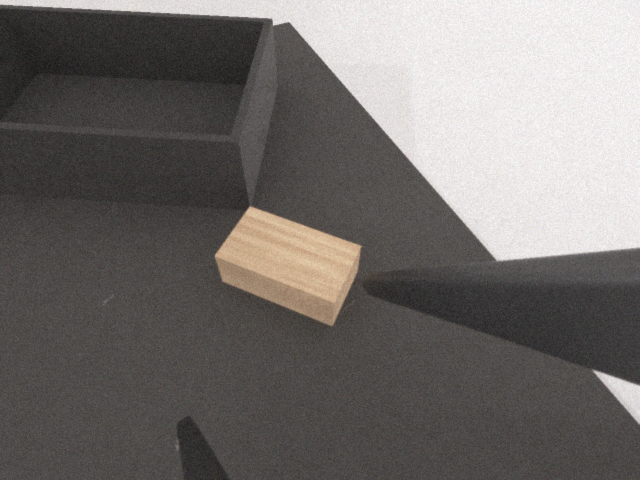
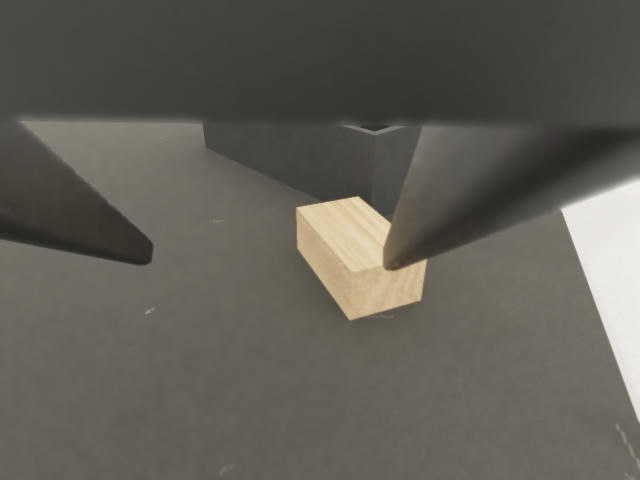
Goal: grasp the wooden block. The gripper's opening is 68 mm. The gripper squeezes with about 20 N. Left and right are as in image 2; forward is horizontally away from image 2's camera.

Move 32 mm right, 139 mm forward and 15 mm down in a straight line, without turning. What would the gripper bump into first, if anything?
The tray
